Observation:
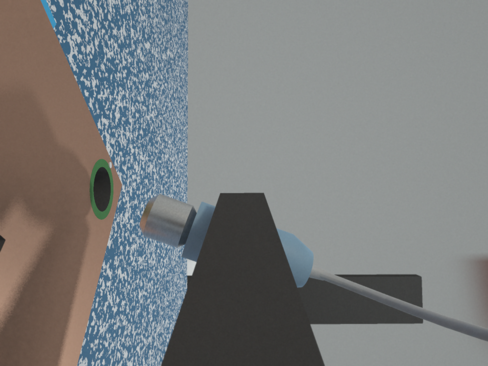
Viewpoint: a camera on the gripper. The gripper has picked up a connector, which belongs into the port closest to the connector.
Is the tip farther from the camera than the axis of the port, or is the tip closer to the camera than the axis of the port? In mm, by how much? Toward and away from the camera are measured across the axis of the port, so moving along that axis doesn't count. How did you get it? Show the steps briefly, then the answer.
Tip at (146, 212), port at (102, 189)
Gap along the axis ≈ 14.7 mm
Pushed straight in, it lands at (94, 212)
Its miss has a component of 7.2 px closer to the camera
Scale that way ≈ 1.34 px/mm
Offset = 7.2 / 1.34 = 5.4 mm
Final answer: 5.4 mm closer

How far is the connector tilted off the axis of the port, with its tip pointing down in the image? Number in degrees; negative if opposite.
-20

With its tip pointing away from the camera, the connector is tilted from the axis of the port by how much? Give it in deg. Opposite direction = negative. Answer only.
-4
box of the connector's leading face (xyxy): [139, 197, 152, 227]
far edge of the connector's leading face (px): (148, 211)
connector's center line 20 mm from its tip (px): (211, 235)
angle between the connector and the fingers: 80°
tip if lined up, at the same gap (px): (150, 189)
